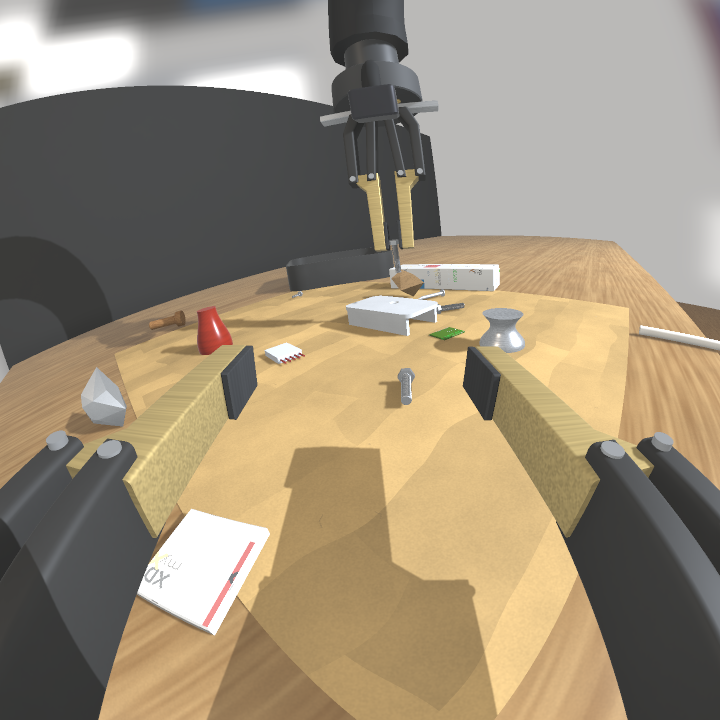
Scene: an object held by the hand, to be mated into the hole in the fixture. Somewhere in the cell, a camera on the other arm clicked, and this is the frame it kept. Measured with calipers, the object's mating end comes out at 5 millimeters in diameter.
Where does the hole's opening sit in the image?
(394, 302)
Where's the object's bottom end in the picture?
(398, 272)
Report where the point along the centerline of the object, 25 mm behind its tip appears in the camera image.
(394, 242)
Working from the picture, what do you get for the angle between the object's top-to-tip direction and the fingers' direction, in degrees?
15 degrees
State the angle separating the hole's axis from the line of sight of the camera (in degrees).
77 degrees
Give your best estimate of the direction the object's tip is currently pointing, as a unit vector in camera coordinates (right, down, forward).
[0.17, 0.87, 0.46]
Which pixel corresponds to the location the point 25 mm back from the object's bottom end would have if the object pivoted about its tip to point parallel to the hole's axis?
(395, 241)
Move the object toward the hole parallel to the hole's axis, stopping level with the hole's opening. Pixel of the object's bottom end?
(401, 300)
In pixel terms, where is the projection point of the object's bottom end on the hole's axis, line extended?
(391, 273)
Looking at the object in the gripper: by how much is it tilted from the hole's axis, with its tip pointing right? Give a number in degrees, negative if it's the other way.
2
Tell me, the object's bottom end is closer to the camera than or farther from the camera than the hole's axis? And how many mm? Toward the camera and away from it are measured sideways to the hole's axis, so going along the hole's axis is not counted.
Hard to tell from this view: somewhere between 6 mm closer and 9 mm farther. I'd look again from closer, or from another side.
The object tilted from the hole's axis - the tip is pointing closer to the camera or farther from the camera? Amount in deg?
Can't tell exactly from this view: probably between 23 degrees closer and 9 degrees farther. A closer look or another angle would help.
